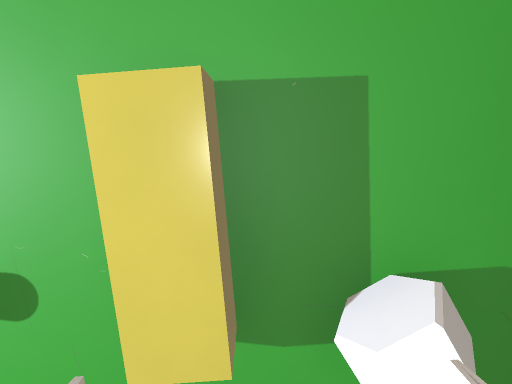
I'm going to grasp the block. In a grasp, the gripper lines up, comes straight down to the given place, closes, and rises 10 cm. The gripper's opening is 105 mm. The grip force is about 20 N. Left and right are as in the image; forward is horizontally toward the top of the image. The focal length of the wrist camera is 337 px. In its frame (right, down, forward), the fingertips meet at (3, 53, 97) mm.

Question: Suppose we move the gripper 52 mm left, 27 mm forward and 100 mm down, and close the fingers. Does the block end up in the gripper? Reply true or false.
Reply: true

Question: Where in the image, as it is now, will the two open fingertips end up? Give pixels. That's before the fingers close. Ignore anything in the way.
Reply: (76, 210) and (261, 201)

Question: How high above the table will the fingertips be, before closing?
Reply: 33 mm

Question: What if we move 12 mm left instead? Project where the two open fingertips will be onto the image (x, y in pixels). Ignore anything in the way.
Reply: (42, 383) and (406, 367)

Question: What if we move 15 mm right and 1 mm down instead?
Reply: (137, 381) and (499, 365)
